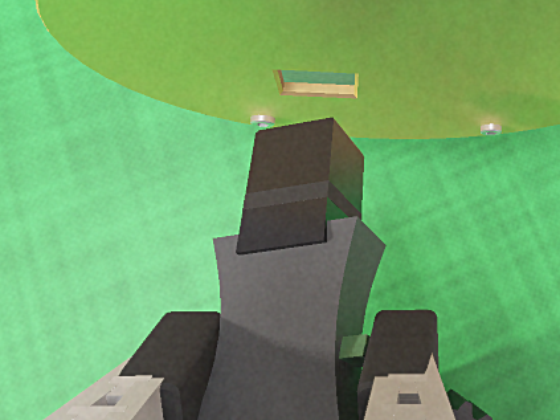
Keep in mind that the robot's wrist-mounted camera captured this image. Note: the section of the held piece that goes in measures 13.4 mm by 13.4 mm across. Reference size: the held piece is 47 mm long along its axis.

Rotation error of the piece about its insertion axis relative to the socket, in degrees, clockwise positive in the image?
-23
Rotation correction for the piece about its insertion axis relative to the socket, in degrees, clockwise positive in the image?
+23
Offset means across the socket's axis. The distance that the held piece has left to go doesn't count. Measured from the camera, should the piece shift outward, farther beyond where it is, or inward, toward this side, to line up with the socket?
Outward
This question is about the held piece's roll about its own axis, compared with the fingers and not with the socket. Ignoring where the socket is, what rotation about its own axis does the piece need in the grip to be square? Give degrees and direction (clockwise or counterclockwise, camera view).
12° clockwise
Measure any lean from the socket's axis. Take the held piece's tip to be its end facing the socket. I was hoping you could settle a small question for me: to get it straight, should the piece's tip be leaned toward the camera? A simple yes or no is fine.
Yes
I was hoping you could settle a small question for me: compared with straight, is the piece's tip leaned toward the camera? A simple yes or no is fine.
No
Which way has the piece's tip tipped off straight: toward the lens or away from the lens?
Away from the lens, by 15°.
